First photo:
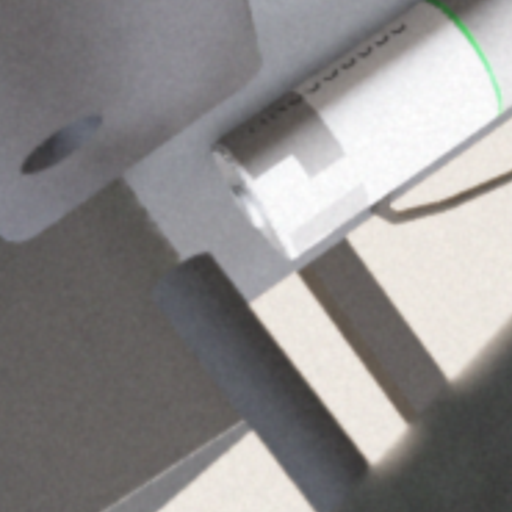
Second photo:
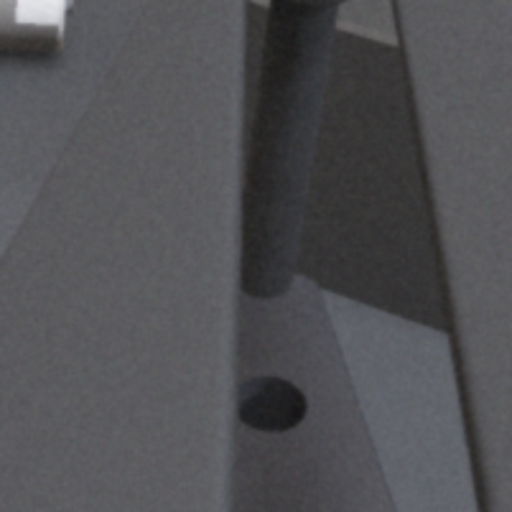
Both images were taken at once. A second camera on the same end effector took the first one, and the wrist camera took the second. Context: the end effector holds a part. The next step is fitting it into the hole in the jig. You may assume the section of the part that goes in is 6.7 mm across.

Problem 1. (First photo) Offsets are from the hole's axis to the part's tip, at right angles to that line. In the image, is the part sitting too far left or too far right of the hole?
Right
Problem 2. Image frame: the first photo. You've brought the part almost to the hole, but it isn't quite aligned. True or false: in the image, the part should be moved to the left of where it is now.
True
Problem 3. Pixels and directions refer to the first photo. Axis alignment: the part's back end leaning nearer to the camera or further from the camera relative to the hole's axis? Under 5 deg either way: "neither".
nearer
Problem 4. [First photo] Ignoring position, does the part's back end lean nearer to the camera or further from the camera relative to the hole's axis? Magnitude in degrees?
nearer, 9 deg
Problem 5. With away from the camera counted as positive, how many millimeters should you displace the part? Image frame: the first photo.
-3.5 mm
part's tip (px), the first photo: x=181, y=276
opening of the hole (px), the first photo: x=61, y=144
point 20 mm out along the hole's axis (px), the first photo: x=196, y=329
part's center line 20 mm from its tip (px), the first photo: x=313, y=449
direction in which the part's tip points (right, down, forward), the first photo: [-0.61, -0.79, 0.11]
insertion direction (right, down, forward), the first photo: [-0.59, -0.81, -0.04]
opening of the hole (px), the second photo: x=269, y=403
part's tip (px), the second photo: x=262, y=275
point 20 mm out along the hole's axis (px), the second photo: x=289, y=256
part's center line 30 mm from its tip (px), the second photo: x=295, y=61
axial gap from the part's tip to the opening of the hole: 14.8 mm
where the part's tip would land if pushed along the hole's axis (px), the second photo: x=249, y=381
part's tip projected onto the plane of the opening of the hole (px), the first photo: x=83, y=142
